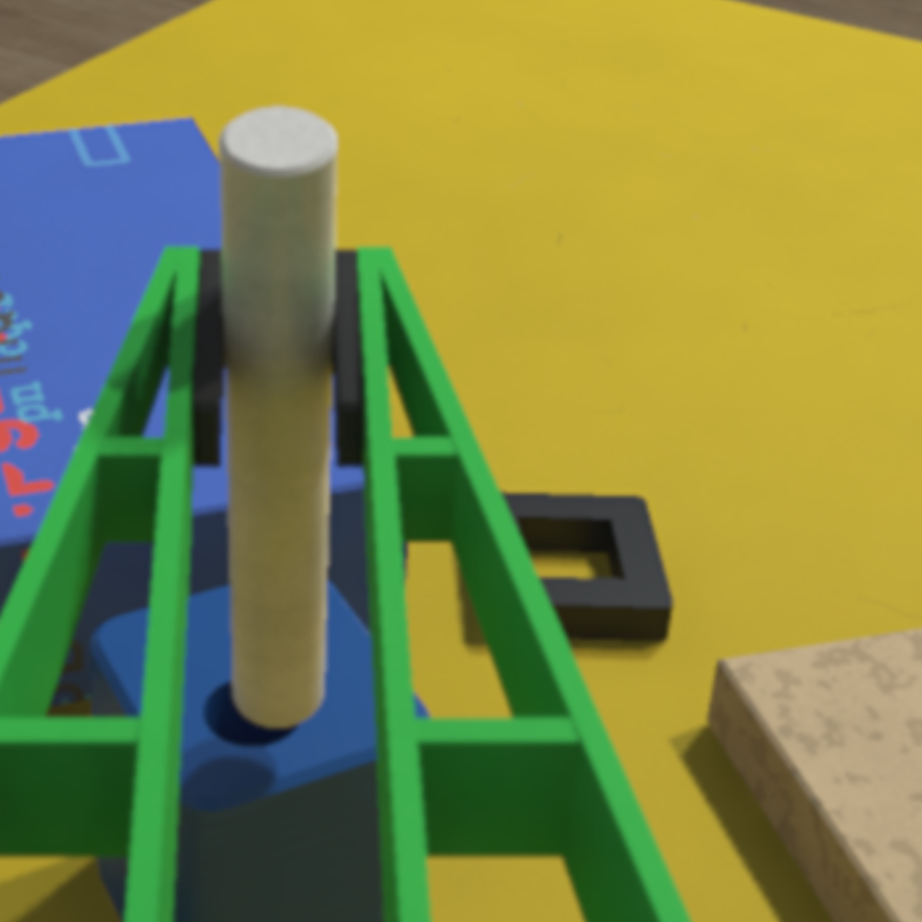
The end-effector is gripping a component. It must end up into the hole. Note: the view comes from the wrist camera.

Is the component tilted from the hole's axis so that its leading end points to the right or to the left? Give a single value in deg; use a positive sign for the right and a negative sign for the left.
1
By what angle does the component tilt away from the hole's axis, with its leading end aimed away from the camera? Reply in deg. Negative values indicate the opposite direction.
10
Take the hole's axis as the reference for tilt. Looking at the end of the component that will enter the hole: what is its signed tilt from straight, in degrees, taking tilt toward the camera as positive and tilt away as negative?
-10°
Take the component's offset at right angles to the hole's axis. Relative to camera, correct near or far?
Far
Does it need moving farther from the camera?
Yes.
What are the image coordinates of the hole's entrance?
(252, 711)
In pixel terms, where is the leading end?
(278, 692)
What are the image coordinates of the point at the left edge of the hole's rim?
(202, 710)
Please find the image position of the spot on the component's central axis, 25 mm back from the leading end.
(278, 519)
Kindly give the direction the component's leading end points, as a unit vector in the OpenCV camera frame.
[0.00, 0.79, 0.61]
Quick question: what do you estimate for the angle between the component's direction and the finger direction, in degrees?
90
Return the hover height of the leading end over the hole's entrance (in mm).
8
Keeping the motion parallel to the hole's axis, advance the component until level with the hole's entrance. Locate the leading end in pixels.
(276, 749)
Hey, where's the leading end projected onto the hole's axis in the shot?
(253, 655)
